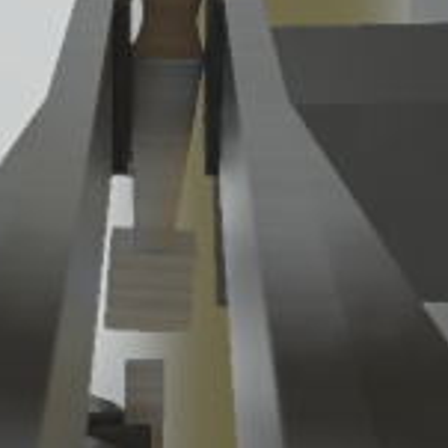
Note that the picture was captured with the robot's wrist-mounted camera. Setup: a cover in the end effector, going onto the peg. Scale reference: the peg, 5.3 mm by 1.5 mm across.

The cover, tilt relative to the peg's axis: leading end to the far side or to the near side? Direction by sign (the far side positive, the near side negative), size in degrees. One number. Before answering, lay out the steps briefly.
Leading end at (147, 317)
30 mm back along its center line: (163, 98)
If it were straight, that would be at (151, 96)
The difference has a component of 1.4 px to the near side
At about 2.35 px/mm, that's 1.4 / 2.35 = 0.6 mm
Its tail end leans asin(0.6 / 30) = 1° that way, so its leading end points to the far side
Final answer: 1
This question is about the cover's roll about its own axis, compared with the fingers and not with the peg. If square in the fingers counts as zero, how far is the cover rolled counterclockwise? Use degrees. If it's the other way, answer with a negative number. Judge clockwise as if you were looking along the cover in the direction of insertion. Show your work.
Across its leading end, its midline runs from (104, 315) to (190, 320)
Square in the fingers, that would run from (104, 315) to (190, 320)
So it's rolled about 0°
Final answer: 0
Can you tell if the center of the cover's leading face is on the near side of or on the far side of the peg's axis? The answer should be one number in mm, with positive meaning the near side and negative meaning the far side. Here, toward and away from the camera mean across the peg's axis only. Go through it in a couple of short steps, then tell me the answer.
Leading end at (147, 317), peg at (145, 361)
Gap along the axis ≈ 6.6 mm
Pushed straight on, it lands at (147, 365)
Its miss has a component of 4.4 px to the near side
Scale that way ≈ 4.05 px/mm
Offset = 4.4 / 4.05 = 1.1 mm
Final answer: 1.1
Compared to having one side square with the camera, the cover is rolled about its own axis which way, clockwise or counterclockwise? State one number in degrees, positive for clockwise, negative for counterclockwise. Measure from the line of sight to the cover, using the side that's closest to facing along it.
-1
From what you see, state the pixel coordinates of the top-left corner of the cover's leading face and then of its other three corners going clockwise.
(106, 301), (190, 305), (191, 335), (103, 330)
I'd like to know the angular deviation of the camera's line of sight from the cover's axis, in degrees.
62°
